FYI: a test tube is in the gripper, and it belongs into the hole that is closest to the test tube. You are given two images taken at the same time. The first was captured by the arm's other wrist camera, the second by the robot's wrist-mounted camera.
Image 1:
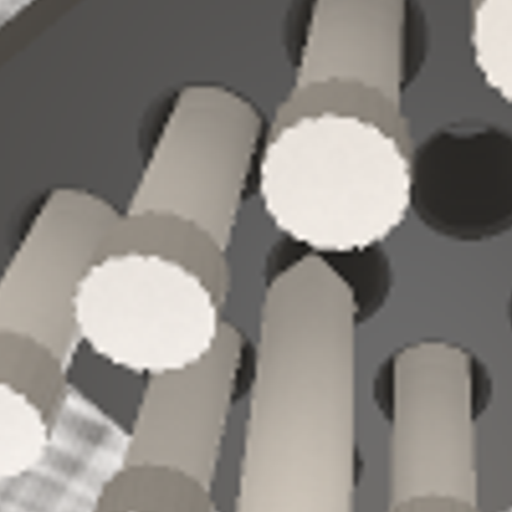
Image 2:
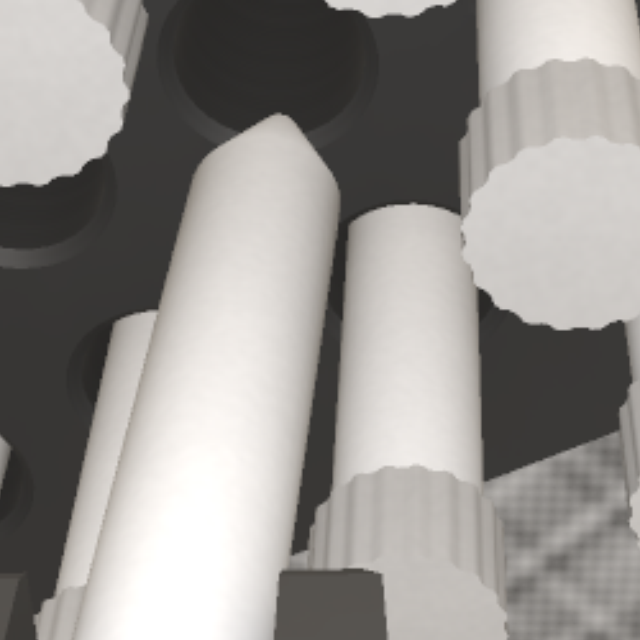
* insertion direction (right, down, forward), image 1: [-0.02, -0.57, 0.82]
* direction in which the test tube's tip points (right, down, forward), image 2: [0.04, -0.56, 0.83]
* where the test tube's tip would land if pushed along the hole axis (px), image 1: (315, 251)
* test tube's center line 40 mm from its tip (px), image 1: (295, 498)
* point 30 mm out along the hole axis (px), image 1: (306, 435)

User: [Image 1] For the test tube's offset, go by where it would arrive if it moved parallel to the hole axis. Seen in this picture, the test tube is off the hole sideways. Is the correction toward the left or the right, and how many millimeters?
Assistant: Toward the right, 2 mm

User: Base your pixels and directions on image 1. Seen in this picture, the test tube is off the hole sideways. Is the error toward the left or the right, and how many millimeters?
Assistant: Toward the left, 2 mm
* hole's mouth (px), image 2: (268, 63)
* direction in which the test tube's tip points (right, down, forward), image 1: [-0.06, -0.57, 0.82]
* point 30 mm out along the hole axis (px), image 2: (230, 334)
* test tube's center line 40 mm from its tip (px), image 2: (197, 536)

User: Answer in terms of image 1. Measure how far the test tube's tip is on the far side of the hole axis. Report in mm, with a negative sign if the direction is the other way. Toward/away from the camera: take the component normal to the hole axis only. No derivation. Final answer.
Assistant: -3

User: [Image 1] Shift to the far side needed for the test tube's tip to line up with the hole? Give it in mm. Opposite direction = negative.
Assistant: 3

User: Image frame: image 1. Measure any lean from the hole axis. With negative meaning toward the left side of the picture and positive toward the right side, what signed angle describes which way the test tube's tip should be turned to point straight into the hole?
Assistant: +2°

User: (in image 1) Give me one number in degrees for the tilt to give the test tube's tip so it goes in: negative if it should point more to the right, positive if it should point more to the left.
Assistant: -2°
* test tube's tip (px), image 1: (313, 263)
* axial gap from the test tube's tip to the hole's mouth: 3 mm
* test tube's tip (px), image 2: (279, 129)
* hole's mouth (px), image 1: (328, 276)
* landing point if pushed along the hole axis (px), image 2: (282, 108)

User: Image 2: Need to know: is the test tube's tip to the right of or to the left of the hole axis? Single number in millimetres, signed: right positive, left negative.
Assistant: 1

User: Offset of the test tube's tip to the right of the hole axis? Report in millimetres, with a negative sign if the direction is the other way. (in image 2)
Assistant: 1
